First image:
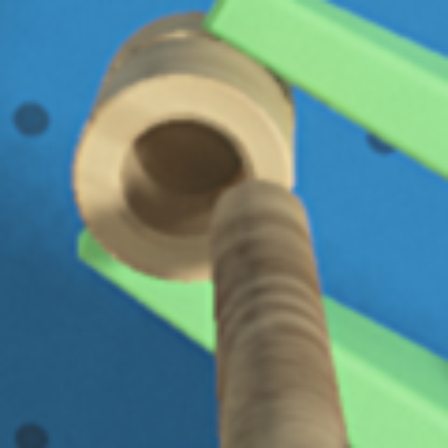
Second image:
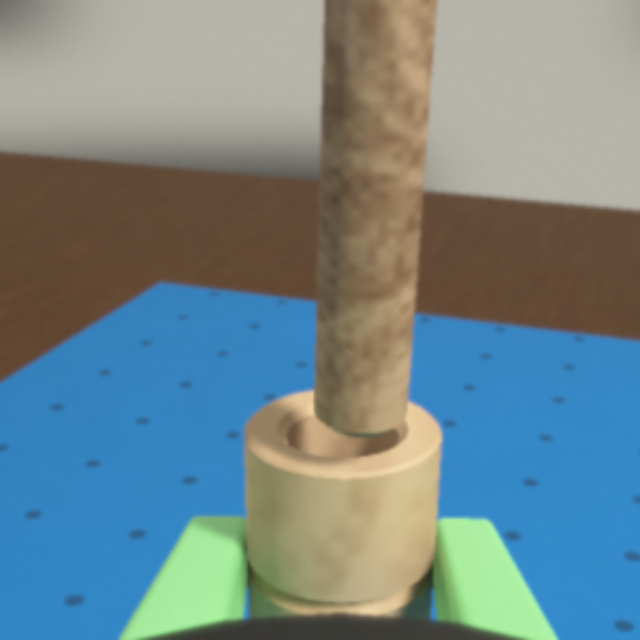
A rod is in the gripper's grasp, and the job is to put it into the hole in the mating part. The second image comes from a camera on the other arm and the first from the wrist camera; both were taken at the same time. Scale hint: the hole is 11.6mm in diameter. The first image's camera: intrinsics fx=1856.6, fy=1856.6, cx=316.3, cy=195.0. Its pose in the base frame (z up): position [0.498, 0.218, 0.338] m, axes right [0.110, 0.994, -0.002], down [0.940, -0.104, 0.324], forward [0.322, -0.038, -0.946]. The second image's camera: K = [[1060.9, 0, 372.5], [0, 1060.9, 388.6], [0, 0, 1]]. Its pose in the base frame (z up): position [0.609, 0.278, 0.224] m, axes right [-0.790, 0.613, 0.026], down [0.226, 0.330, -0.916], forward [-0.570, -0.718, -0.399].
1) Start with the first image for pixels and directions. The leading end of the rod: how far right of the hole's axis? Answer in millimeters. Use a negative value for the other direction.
7.3
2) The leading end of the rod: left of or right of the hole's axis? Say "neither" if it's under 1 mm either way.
Right
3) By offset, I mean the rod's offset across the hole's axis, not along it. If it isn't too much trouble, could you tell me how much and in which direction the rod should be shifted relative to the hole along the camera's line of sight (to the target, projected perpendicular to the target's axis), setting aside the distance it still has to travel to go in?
1.2 mm toward the camera
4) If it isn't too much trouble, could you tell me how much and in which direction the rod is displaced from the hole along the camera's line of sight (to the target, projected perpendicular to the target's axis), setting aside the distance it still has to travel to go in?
1.2 mm away from the camera
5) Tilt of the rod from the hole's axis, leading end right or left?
Left
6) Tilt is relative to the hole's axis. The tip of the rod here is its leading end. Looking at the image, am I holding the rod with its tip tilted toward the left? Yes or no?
Yes
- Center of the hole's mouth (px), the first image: [182, 182]
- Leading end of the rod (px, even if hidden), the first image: [258, 222]
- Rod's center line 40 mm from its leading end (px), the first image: [282, 426]
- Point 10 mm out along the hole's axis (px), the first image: [174, 219]
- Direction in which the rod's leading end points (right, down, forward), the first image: [-0.07, -0.34, 0.94]
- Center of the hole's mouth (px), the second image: [342, 427]
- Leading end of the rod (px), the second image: [359, 418]
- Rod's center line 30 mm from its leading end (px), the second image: [375, 96]
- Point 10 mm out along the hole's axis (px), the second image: [344, 335]
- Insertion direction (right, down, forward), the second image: [-0.03, 0.91, 0.41]
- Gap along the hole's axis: 4.4 mm
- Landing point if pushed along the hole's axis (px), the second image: [358, 460]
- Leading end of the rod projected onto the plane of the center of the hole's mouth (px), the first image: [259, 205]
